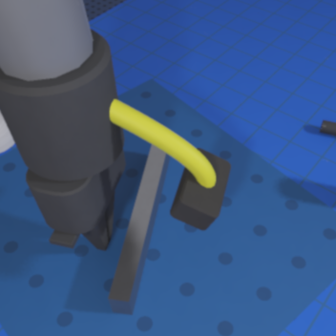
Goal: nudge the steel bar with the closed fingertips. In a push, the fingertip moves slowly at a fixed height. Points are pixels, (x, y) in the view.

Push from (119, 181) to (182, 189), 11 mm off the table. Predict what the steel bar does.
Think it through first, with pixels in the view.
In the view, it goes mostly right.
The center of mass is at (143, 217).
The push's line passes above the center of mass.
Pushing right, above the center of mass, turns it clockwise.
Answer: It slides, and turns clockwise by about 25° (seen from above).
